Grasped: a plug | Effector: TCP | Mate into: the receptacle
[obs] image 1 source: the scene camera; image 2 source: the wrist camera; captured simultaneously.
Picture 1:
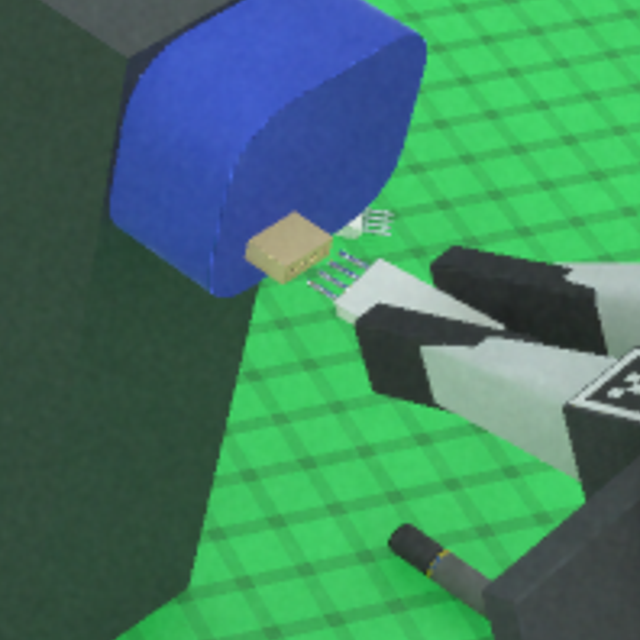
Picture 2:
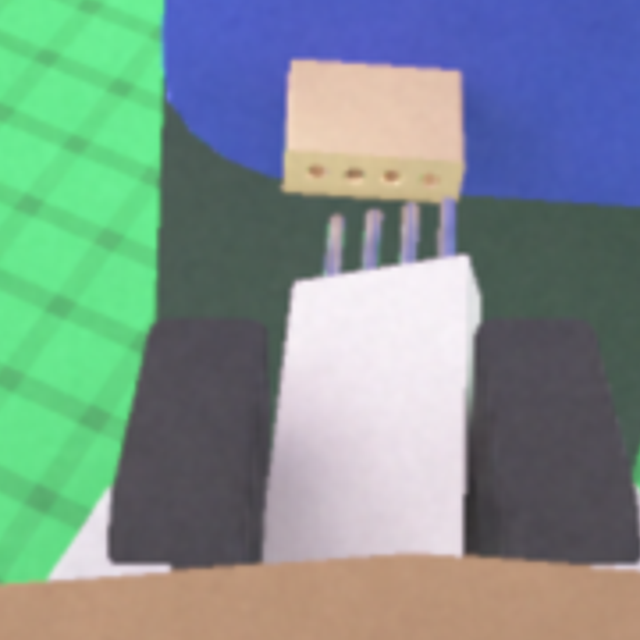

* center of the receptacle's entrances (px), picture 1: (307, 261)
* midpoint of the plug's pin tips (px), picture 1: (324, 267)
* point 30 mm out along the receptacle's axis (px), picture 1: (452, 360)
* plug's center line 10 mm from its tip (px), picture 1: (370, 293)
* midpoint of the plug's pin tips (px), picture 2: (392, 212)
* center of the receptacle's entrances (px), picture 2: (373, 176)
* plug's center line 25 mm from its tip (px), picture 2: (372, 507)
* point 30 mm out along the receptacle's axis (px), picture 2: (370, 594)
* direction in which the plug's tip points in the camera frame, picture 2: [0.06, -0.49, 0.87]
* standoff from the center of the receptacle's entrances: 2.5 mm
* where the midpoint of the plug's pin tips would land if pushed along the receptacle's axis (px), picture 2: (392, 182)
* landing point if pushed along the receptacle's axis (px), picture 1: (312, 259)

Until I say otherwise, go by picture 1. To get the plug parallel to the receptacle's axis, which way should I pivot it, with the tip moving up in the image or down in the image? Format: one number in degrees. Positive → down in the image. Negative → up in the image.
-4

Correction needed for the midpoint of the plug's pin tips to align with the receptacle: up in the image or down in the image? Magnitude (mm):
down, 0.6 mm

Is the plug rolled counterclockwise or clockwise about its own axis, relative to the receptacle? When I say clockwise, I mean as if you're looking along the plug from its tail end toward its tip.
counterclockwise

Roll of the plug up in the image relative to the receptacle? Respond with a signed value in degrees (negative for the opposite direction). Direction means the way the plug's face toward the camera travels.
-20

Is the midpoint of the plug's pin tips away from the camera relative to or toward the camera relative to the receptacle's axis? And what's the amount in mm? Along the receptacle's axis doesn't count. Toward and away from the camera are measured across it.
away, 1.3 mm

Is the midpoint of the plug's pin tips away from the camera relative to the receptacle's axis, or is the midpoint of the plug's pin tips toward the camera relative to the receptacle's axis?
away

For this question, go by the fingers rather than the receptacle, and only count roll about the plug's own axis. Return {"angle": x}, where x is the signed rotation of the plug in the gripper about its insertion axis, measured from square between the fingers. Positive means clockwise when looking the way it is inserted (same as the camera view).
{"angle": -15}

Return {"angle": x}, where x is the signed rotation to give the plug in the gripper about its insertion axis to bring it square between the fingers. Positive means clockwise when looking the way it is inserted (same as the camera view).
{"angle": 15}

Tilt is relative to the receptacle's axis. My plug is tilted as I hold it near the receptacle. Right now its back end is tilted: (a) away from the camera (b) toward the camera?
b

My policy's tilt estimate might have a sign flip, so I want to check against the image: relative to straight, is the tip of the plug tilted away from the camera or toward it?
The tip is tilted away from the camera.
